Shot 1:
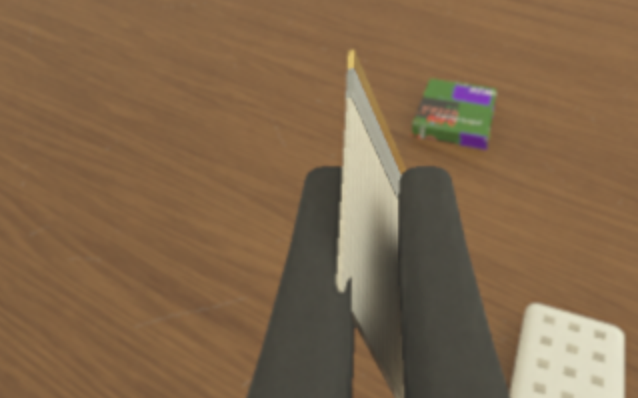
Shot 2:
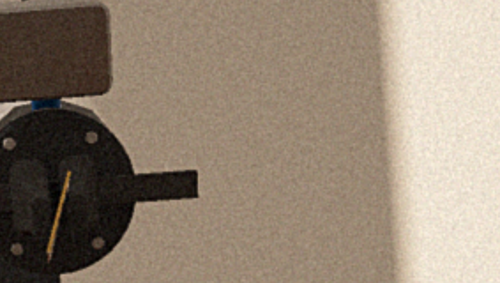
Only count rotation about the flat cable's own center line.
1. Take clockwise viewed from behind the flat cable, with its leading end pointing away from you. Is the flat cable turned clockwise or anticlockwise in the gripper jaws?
anticlockwise
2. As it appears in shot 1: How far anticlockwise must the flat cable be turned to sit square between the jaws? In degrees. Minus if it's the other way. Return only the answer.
-19
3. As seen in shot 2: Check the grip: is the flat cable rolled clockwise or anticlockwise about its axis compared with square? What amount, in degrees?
clockwise, 19°
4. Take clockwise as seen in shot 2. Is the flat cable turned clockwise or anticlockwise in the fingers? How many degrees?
clockwise, 19°
